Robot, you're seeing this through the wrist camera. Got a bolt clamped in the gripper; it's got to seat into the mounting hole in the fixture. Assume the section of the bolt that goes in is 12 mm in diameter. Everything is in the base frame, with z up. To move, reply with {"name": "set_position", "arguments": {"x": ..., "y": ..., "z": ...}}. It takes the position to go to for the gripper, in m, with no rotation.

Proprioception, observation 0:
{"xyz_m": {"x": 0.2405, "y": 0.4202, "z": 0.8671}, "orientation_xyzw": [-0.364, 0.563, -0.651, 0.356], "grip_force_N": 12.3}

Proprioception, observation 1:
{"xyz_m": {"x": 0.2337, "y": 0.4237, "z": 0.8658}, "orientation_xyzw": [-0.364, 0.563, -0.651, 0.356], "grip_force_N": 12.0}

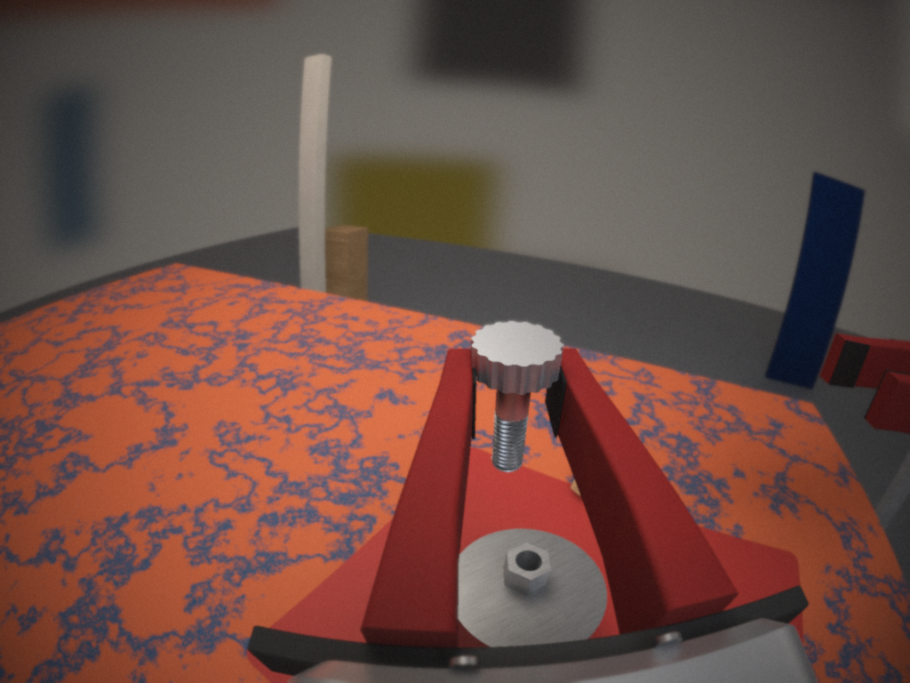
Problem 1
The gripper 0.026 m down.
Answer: {"name": "set_position", "arguments": {"x": 0.2337, "y": 0.4237, "z": 0.8398}}
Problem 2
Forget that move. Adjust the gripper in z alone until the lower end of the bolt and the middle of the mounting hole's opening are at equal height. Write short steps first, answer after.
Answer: Now at {"x": 0.2337, "y": 0.4237, "z": 0.8658}
Move by {"x": 0.0000, "y": 0.0000, "z": -0.0656}
x: 0.2337 + 0.0000 = 0.2337
y: 0.4237 + 0.0000 = 0.4237
z: 0.8658 - 0.0656 = 0.8002
Answer: {"name": "set_position", "arguments": {"x": 0.2337, "y": 0.4237, "z": 0.8002}}
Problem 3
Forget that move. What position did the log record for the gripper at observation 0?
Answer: {"x": 0.2405, "y": 0.4202, "z": 0.8671}
